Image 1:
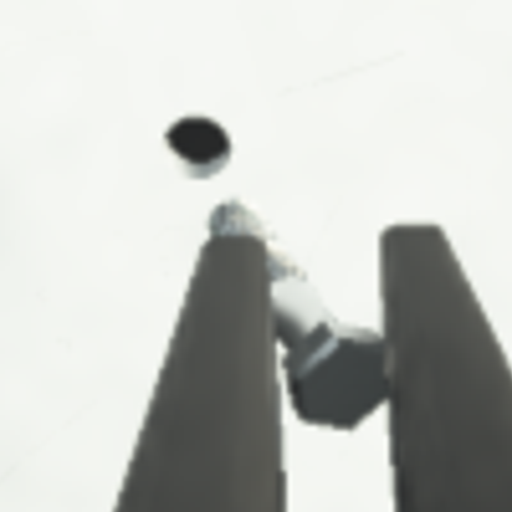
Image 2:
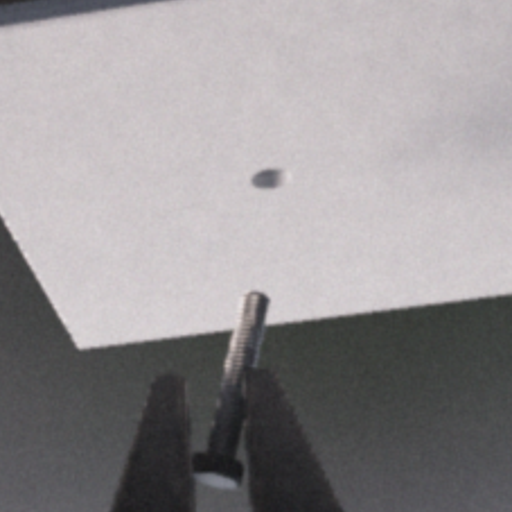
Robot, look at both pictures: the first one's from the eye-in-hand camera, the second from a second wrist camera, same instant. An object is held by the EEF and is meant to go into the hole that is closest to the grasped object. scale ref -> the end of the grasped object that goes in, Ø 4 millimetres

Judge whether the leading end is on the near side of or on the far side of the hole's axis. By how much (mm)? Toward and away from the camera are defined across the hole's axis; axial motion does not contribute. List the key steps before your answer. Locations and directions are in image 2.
Image 2: leading end at x=256, y=296, hole at x=270, y=179
Image 1: leading end at x=233, y=220, hole at x=196, y=147
Let g be the gap along the axis, d the offset away from image 2's camera, and s the offset to the right in image 2
s ≈ -3.7 mm
In image 2 it looks 14.7 mm out along the axis: 0.87 g + 0.49 d + 0.01 s = 14.7
In image 1 it looks 4.9 mm out along the axis: 0.41 g - 0.88 d + 0.25 s = 4.9
Solving: g = 16.4 mm, d = 1.0 mm
So: far side, 1.0 mm

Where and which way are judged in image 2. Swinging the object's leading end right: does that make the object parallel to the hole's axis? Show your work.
Leading end at x=256, y=296
20 mm back along its center line: x=224, y=437
If it were straight, that would be at x=273, y=440
The difference has a component of 48.0 px left
At about 7.85 px/mm, that's 48.0 / 7.85 = 6.1 mm
Its back end leans asin(6.1 / 20) = 18° that way, so its leading end points right
So: no

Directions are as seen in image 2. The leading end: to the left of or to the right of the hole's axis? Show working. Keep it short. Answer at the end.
Leading end at x=256, y=296, hole at x=270, y=179
Gap along the axis ≈ 16.4 mm
Pushed straight in, it lands at x=244, y=186
Its miss has a component of 26.9 px left
Scale that way ≈ 7.37 px/mm
Offset = 26.9 / 7.37 = 3.6 mm
So: left
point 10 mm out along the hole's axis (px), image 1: x=189, y=201
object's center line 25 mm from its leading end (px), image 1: x=341, y=381
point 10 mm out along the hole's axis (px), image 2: x=278, y=245
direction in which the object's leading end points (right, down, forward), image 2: [0.23, -0.93, 0.28]
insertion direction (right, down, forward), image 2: [-0.08, -0.95, 0.30]
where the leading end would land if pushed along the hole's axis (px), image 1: x=240, y=129

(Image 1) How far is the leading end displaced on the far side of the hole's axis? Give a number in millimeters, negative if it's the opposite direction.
-1.9

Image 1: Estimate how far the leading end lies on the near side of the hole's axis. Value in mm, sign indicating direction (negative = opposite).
1.9
